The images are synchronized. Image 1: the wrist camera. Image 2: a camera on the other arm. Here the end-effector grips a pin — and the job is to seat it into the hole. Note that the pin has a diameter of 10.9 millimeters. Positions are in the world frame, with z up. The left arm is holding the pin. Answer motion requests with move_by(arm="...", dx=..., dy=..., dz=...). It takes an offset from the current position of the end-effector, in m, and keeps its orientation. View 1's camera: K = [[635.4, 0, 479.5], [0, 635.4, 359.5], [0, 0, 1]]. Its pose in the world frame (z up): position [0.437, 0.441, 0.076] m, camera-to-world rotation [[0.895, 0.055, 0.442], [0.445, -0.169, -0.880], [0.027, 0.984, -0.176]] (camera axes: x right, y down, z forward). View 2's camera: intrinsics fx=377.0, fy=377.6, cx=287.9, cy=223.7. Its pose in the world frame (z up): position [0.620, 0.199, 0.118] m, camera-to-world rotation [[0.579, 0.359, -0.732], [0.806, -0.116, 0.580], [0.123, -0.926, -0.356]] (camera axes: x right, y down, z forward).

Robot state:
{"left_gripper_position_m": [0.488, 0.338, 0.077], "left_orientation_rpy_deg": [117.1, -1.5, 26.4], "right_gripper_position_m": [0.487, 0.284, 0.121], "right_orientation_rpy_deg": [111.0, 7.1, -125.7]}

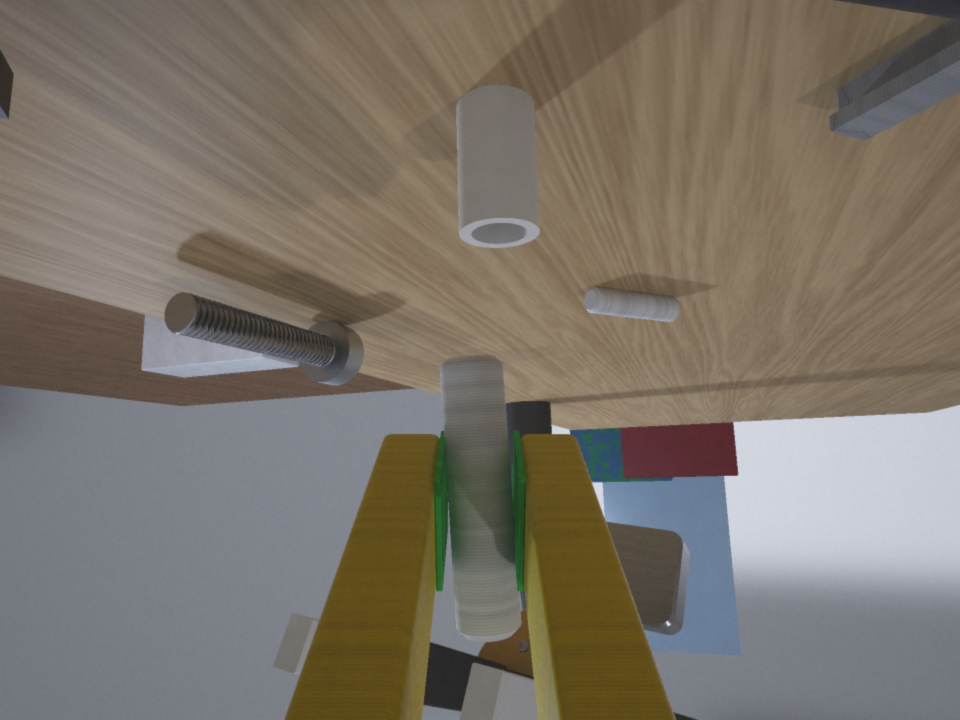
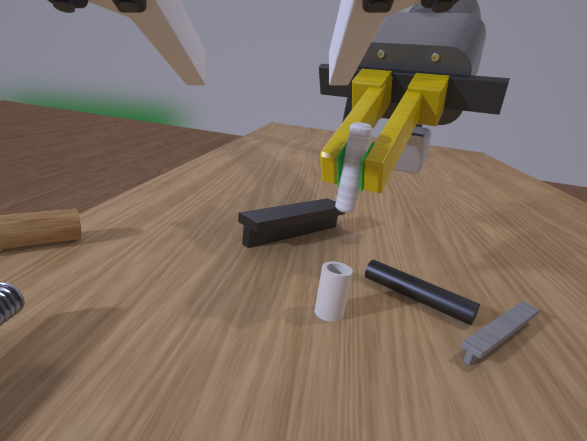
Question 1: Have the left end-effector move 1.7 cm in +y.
move_by(arm="left", dx=0.000, dy=0.017, dz=0.000)
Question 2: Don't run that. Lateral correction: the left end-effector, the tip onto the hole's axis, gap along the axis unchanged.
move_by(arm="left", dx=0.012, dy=-0.010, dz=0.000)
